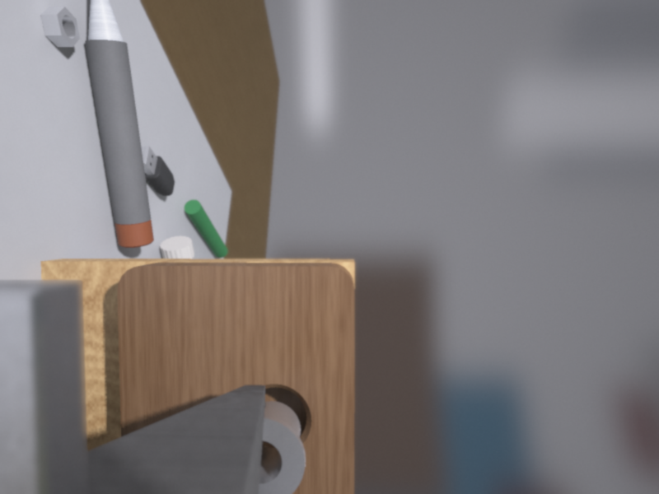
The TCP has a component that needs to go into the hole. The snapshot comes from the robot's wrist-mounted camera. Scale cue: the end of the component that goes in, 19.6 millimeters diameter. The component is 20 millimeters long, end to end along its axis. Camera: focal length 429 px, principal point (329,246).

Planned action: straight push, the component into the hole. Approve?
Yes. It's lined up and straight, so push it straight in.
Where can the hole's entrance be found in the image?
(274,420)
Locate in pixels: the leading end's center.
(271,429)
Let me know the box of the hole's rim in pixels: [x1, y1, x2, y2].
[243, 389, 305, 450]
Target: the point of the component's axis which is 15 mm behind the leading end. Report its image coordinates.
(263,452)
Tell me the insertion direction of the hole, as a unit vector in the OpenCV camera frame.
[0.04, -0.05, 1.00]
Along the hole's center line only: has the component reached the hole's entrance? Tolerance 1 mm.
no
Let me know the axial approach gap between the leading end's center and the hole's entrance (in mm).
7.1 mm
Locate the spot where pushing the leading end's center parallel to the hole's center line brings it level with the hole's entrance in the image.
(275,419)
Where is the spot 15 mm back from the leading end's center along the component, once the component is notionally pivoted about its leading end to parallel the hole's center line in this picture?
(263,452)
